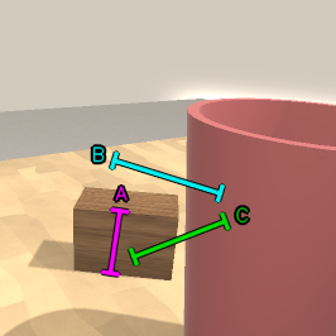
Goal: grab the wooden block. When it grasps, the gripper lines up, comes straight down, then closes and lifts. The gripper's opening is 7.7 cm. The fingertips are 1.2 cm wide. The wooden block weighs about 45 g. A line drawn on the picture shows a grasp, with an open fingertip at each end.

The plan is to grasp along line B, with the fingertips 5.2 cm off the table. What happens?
The fingers miss it, and close on air.
